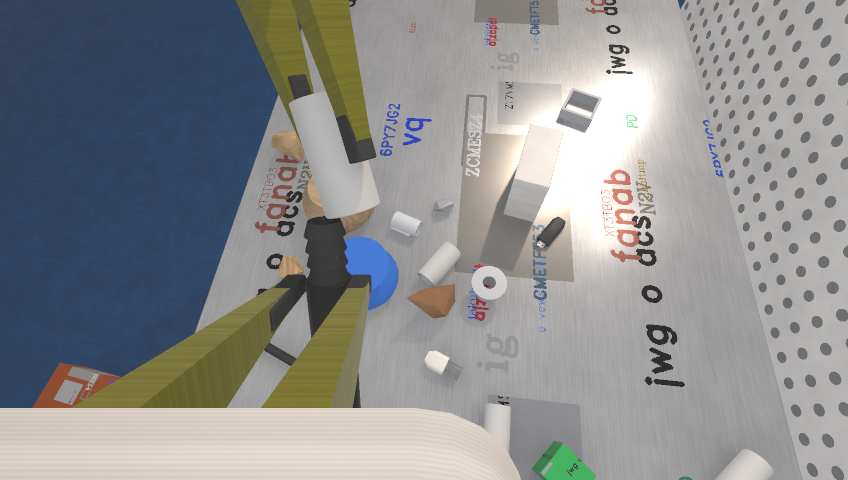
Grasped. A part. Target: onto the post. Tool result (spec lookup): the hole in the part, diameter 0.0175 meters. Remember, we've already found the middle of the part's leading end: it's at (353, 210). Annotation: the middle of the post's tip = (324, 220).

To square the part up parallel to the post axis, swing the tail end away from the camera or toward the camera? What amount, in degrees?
toward, 6.4°

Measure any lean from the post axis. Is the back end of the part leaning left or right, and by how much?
Left, 13.2°

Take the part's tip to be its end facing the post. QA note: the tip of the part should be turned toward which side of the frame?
Left
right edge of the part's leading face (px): (380, 202)
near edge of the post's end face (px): (323, 224)
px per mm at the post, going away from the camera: 0.7
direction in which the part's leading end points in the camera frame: [0.25, 0.93, 0.26]
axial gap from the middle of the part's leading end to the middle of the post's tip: 4 mm
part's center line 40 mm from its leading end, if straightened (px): (347, 105)
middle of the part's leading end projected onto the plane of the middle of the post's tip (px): (354, 219)
